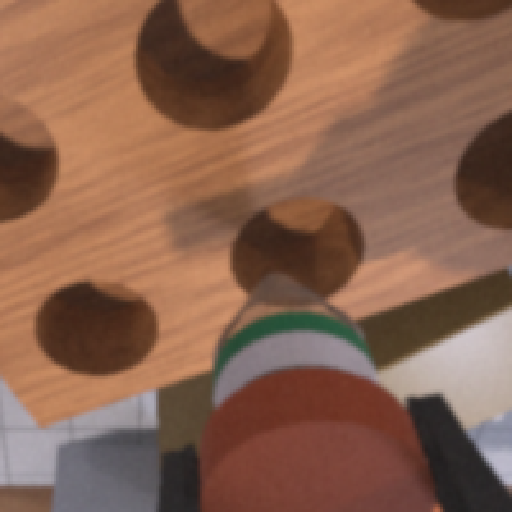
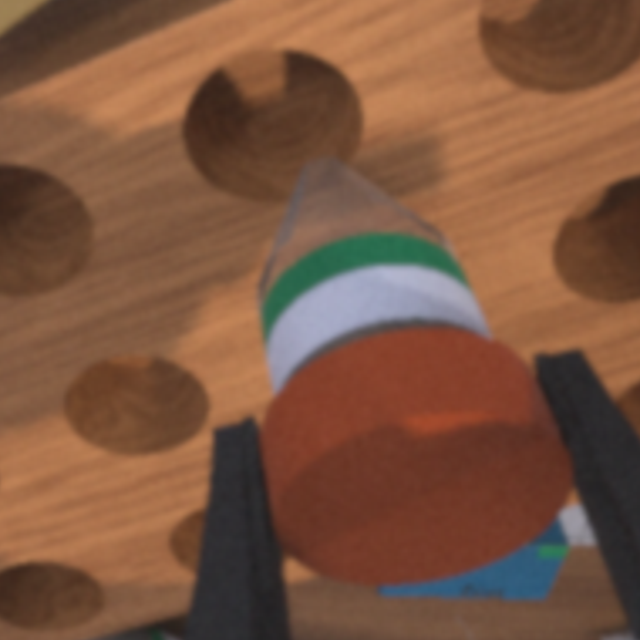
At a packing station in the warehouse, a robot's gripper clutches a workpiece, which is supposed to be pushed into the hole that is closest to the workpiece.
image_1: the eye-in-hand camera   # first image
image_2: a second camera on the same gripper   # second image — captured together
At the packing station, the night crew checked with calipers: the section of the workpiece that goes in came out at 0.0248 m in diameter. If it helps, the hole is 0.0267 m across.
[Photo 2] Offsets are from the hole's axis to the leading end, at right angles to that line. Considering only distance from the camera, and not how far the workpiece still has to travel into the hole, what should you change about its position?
Move it closer to the camera
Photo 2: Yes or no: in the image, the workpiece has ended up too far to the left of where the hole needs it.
No
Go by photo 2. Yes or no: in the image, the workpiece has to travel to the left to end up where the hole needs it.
Yes
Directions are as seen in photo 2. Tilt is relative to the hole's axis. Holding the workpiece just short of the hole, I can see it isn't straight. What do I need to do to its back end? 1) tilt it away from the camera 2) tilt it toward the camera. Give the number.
2
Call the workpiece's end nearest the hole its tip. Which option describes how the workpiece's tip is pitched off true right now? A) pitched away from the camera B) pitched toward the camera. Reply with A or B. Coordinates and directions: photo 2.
B
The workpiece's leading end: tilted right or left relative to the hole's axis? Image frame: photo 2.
Left
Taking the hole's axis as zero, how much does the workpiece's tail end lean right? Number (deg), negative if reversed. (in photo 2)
3
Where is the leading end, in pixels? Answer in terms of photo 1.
(275, 287)
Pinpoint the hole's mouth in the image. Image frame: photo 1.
(296, 255)
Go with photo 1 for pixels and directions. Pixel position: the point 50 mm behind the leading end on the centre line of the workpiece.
(313, 489)
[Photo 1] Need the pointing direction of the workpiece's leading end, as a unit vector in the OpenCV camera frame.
[0.06, -0.53, 0.84]
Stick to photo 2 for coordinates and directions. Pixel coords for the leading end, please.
(322, 174)
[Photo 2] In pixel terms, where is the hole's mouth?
(272, 129)
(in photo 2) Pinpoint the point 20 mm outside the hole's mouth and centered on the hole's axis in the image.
(286, 210)
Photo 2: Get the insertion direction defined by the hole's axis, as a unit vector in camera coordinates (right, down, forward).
[-0.01, -0.59, 0.81]
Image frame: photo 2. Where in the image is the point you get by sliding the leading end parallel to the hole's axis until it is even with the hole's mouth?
(313, 131)
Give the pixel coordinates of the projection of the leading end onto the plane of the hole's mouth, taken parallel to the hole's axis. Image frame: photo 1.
(266, 254)
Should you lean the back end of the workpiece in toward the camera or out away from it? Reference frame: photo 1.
away
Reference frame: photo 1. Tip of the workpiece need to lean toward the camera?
Yes
